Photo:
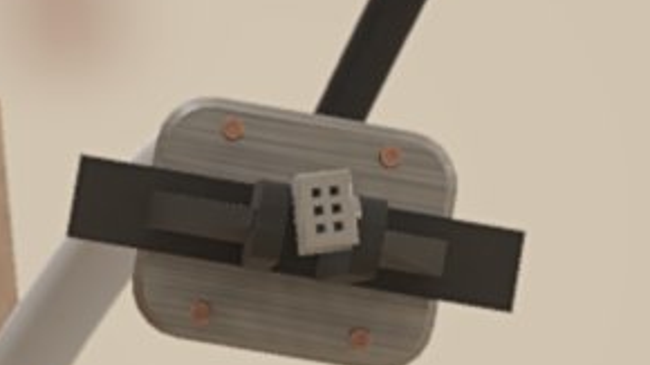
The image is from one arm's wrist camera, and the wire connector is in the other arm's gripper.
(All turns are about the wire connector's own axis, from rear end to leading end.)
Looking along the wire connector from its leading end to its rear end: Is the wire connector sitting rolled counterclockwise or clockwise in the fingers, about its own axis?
counterclockwise

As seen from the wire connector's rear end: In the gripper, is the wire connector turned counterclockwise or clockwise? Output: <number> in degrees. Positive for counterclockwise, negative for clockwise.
-17

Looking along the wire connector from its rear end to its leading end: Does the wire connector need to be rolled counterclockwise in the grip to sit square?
yes

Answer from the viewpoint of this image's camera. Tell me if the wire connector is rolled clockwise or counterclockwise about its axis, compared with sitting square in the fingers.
counterclockwise

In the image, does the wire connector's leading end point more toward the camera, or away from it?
toward
